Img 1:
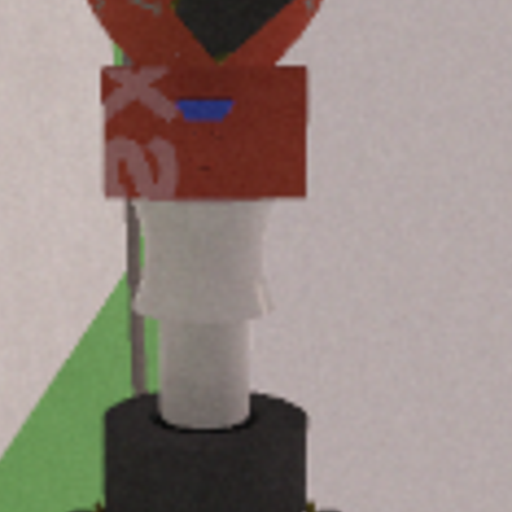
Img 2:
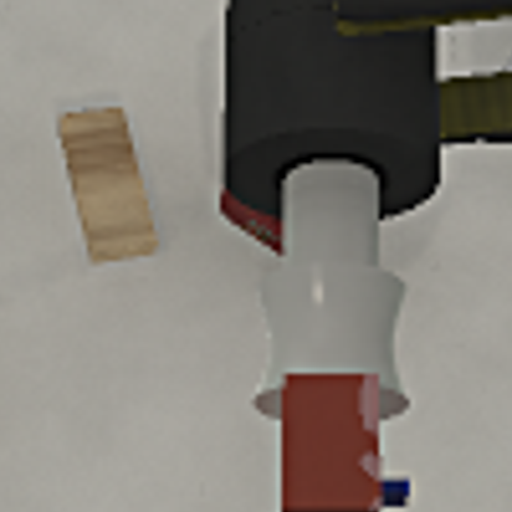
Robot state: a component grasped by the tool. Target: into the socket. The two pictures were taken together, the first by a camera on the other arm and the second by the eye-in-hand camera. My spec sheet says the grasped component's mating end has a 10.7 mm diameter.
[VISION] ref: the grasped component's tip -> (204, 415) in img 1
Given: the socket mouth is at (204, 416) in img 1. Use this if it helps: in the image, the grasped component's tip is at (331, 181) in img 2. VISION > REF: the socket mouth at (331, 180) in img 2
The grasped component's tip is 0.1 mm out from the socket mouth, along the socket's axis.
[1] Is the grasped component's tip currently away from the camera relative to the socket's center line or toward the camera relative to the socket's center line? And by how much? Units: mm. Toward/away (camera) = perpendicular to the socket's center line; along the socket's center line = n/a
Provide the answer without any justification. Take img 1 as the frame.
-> 0.0 mm
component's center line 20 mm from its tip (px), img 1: (204, 248)
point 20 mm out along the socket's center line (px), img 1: (204, 250)
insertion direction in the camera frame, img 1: [0.00, 0.96, 0.29]
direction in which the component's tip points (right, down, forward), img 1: [0.00, 0.96, 0.29]
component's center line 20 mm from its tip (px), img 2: (331, 349)
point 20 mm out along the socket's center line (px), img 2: (331, 348)
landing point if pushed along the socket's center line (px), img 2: (331, 180)
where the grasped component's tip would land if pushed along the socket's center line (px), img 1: (204, 416)
